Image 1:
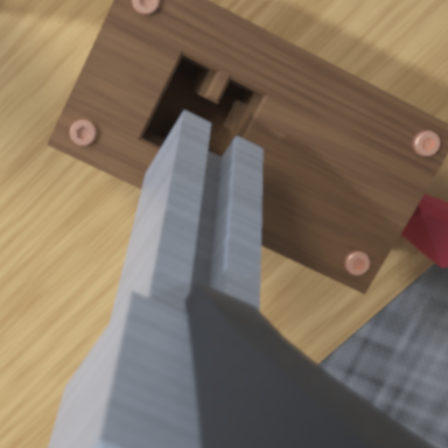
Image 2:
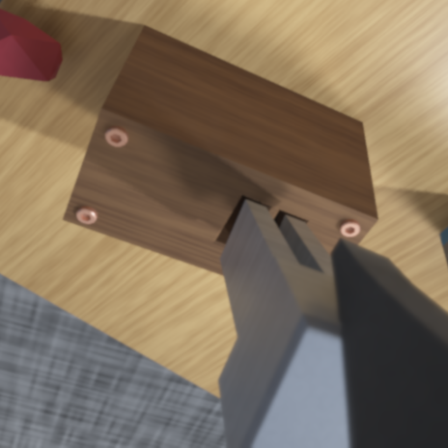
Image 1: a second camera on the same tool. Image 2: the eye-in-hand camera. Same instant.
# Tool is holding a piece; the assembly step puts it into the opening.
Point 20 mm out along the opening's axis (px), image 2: [254, 289]
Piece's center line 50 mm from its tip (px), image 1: [174, 368]
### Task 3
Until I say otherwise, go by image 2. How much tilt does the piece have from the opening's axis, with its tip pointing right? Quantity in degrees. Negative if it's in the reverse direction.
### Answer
-10
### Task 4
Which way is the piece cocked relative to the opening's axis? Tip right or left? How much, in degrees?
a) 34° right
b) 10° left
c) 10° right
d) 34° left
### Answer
b
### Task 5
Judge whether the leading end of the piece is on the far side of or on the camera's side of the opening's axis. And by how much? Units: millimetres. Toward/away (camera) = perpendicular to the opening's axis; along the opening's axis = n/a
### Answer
Camera's side, 7 mm
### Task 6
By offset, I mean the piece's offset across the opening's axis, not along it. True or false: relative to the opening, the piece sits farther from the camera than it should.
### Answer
False
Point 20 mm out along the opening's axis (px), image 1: [220, 130]
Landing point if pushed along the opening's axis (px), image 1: [195, 150]
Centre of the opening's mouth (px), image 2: [259, 232]
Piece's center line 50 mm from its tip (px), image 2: [307, 336]
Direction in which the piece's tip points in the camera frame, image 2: [-0.17, -0.21, 0.96]
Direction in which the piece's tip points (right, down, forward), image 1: [0.17, -0.61, 0.77]
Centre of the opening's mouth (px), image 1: [203, 117]
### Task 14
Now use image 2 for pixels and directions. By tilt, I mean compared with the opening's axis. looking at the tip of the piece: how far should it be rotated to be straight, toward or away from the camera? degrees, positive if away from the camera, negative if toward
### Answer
-26°
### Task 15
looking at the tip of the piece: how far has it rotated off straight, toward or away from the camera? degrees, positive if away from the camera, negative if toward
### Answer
+26°
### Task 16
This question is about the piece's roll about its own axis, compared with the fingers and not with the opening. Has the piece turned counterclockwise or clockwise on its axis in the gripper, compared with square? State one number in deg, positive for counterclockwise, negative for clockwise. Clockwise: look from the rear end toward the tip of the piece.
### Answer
0
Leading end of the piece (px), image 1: [202, 158]
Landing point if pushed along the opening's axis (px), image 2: [264, 213]
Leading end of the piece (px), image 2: [262, 239]
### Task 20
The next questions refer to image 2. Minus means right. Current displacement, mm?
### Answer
-1 mm
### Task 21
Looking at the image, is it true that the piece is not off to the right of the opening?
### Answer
No
